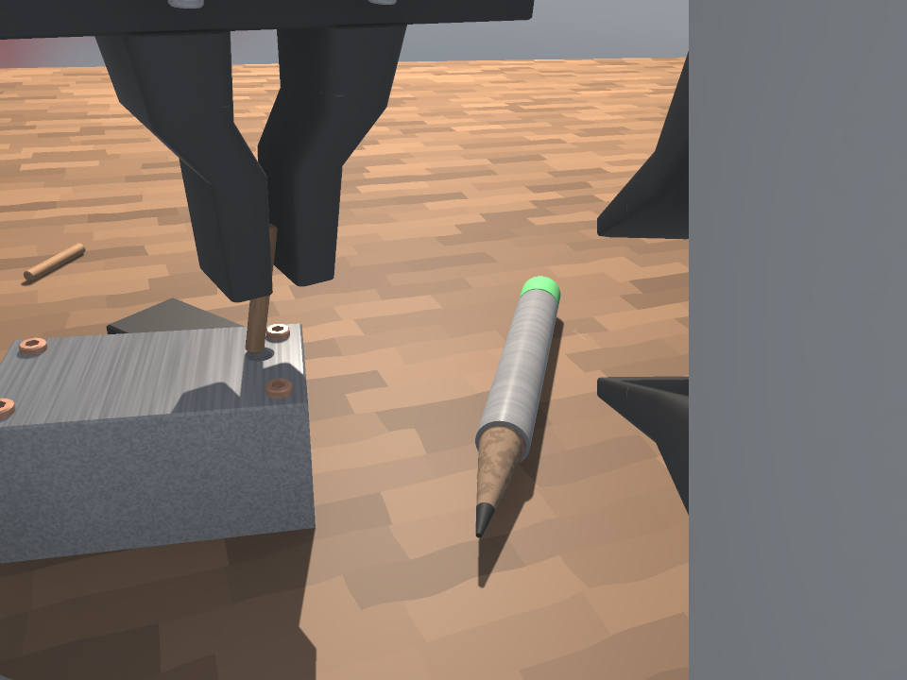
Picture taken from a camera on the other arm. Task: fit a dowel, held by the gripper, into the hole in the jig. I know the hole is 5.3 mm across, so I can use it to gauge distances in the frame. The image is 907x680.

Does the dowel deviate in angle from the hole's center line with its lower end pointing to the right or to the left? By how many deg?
10 deg left

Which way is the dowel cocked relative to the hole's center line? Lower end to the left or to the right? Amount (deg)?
10 deg left

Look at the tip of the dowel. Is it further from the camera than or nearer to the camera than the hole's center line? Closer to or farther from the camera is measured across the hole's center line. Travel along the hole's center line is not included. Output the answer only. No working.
further

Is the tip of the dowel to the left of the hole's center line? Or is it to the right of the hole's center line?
left

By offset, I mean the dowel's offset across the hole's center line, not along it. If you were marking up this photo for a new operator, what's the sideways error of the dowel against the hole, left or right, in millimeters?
Left, 1 mm
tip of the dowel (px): [254, 350]
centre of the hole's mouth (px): [259, 354]
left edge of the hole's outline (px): [247, 355]
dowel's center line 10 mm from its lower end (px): [258, 308]
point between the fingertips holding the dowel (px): [267, 272]
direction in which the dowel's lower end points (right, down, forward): [-0.20, 0.91, 0.37]
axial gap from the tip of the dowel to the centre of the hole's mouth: 0 mm
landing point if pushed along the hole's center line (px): [254, 352]
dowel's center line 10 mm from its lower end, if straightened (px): [250, 309]
